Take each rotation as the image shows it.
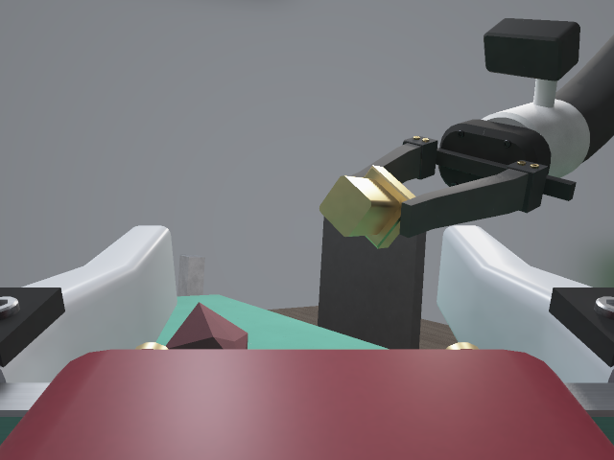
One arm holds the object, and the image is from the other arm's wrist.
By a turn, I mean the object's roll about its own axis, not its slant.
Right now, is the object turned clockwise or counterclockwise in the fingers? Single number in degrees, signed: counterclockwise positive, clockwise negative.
-23
